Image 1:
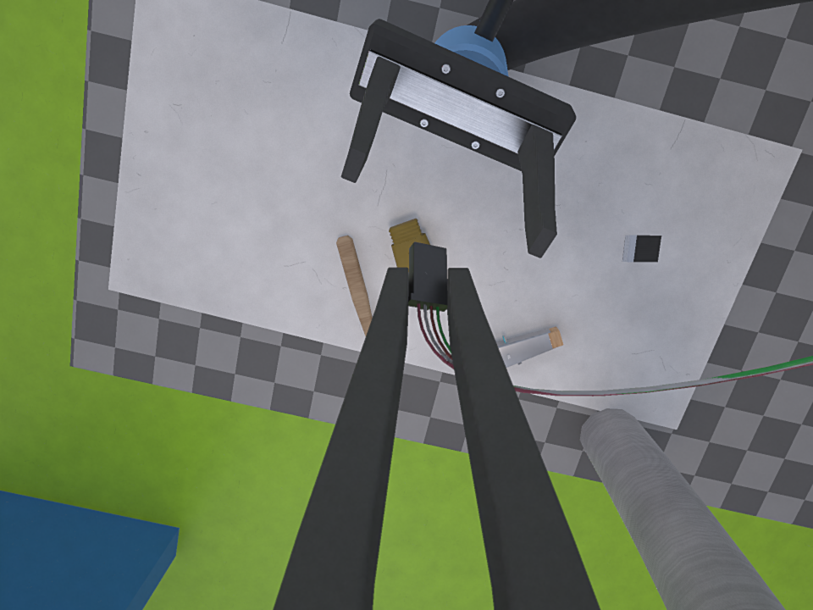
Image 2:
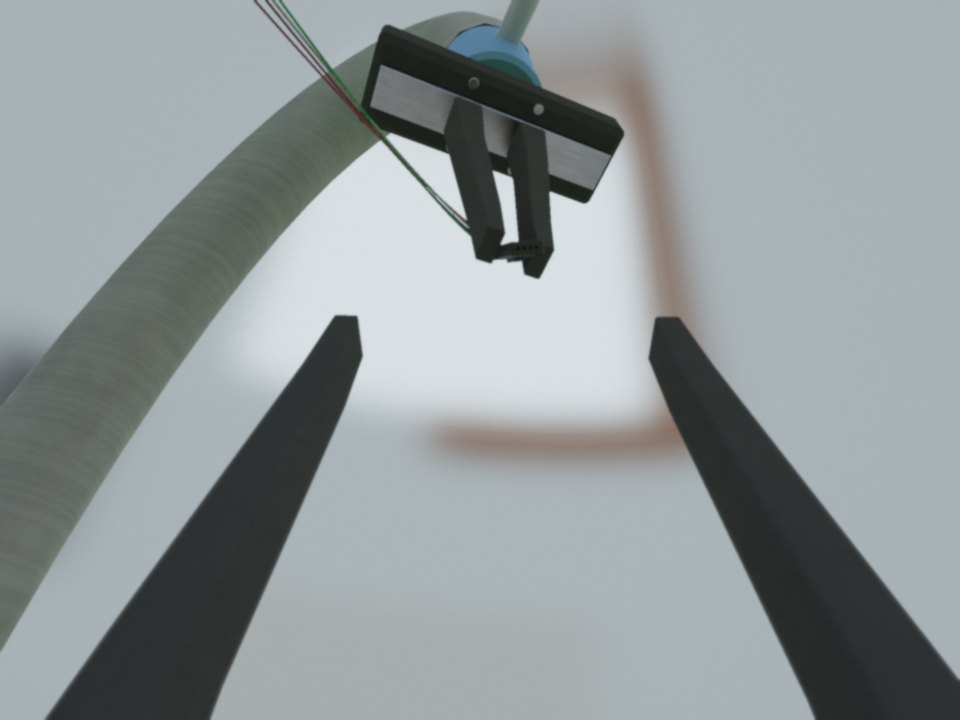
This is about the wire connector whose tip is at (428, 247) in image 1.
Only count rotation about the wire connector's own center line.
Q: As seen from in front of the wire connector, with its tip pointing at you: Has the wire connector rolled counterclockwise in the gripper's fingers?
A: Yes
